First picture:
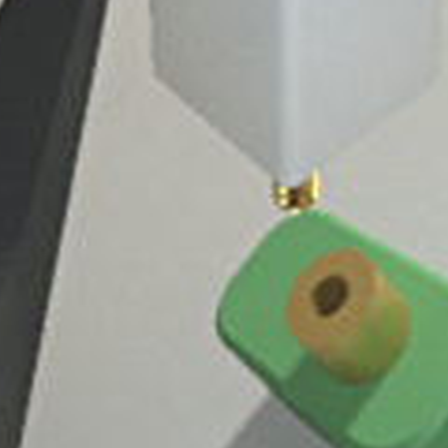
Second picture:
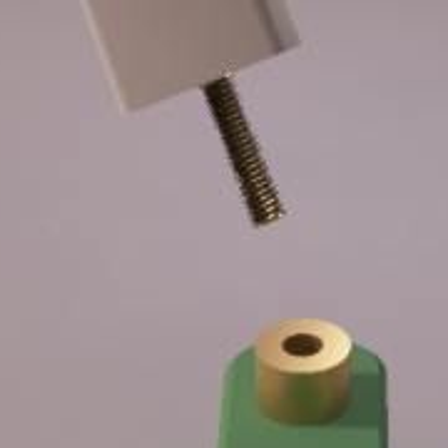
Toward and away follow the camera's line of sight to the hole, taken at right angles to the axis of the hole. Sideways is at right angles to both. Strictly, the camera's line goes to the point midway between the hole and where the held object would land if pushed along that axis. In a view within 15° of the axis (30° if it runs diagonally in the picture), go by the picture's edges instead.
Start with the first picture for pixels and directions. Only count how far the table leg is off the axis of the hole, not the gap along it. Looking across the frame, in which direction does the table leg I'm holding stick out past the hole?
To the right.
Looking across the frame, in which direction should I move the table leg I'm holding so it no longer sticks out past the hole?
To the left.
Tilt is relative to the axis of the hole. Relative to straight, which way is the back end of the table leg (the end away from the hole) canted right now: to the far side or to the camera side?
Camera side
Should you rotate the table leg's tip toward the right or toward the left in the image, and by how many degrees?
Toward the right, 25°
